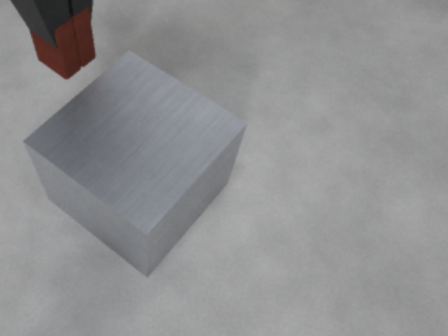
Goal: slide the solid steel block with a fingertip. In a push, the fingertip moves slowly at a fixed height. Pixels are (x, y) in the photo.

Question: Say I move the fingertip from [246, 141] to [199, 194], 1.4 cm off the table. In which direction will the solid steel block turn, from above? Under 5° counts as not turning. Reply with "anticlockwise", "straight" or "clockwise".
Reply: clockwise
